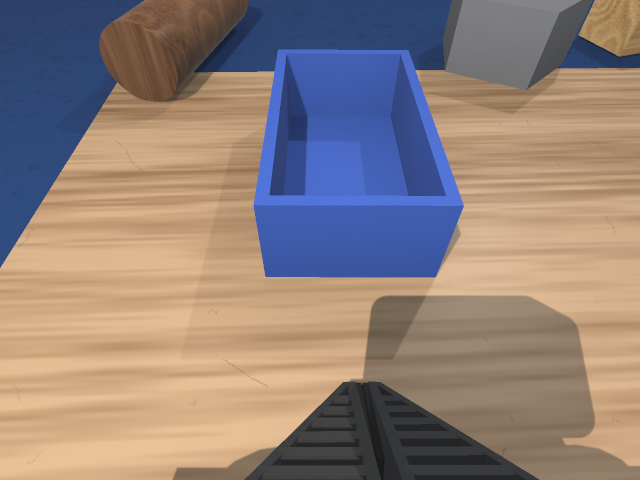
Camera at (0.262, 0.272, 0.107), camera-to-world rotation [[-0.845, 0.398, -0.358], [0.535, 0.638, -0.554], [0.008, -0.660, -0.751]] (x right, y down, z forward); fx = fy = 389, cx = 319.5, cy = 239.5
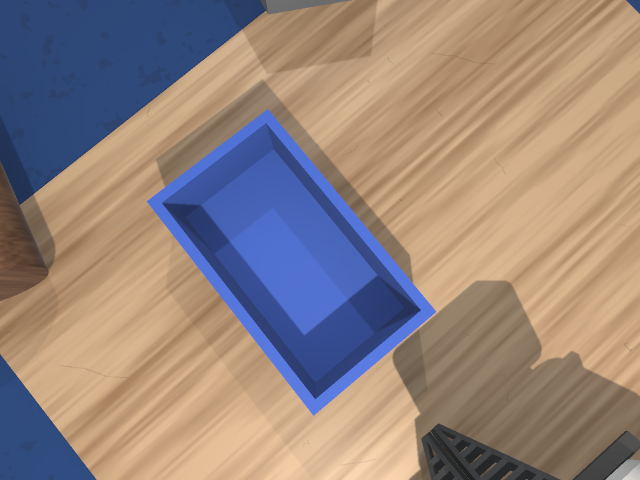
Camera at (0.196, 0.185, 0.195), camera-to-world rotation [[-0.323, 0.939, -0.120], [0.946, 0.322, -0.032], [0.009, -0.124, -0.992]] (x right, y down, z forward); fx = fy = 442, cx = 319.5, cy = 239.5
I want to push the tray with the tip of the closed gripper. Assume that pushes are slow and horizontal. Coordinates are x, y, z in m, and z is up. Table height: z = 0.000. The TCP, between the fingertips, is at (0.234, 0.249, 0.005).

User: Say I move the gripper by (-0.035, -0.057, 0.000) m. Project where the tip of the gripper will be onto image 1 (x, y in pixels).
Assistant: (346, 214)

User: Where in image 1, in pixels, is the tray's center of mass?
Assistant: (345, 156)

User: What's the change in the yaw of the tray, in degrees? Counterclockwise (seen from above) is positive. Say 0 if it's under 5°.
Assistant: 0
